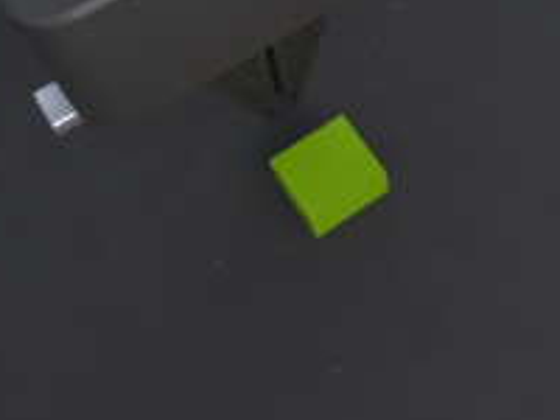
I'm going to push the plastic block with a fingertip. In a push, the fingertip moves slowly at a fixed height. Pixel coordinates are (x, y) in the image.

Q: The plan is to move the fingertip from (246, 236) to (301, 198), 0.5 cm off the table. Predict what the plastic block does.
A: It slides along with almost no turn.
